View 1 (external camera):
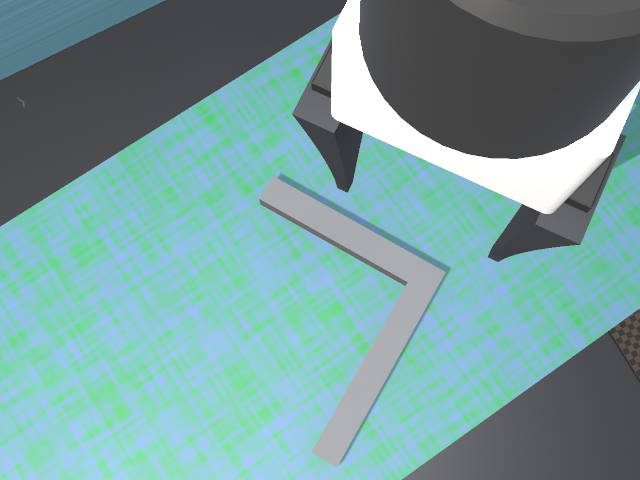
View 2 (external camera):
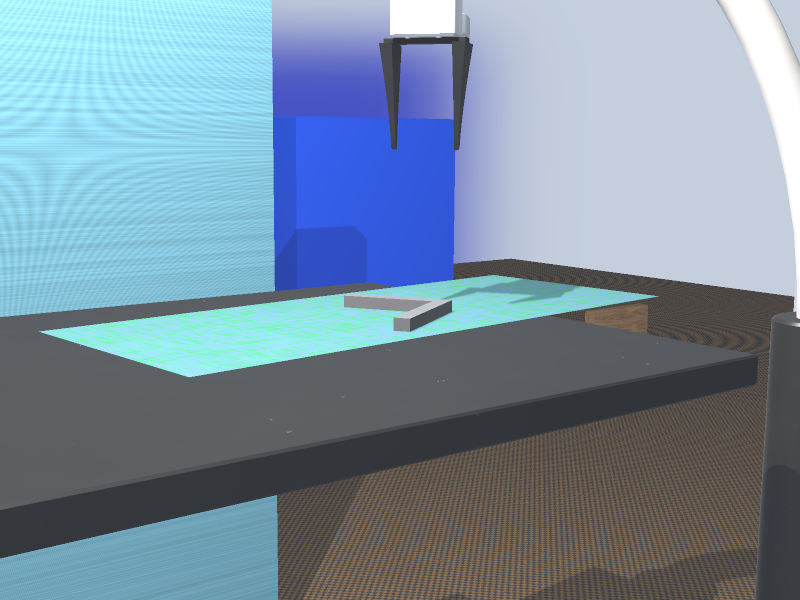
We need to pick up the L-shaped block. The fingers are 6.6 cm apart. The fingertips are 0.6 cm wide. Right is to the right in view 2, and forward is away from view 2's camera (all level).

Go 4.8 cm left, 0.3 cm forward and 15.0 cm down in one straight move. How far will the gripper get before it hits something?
All the way
